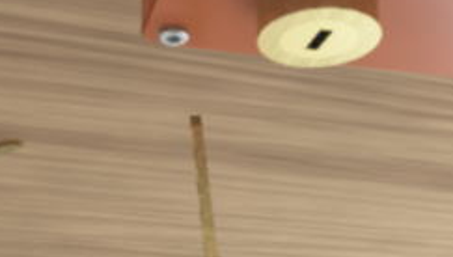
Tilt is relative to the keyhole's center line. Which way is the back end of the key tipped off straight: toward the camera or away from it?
The back end is tipped away from the camera.

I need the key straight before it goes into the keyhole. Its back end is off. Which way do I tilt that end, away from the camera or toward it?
Toward the camera.

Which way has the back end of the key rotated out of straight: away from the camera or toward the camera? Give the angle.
Away from the camera, 3°

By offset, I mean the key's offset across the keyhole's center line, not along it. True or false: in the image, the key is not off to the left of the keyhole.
False

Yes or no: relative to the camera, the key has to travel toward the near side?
Yes

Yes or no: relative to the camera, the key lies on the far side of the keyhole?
Yes

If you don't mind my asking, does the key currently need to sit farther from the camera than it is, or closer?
closer

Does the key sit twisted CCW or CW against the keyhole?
It sits twisted 15° CCW.

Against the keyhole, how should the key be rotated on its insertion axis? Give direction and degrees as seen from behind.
Clockwise 15°

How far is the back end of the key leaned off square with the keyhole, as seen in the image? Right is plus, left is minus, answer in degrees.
6°
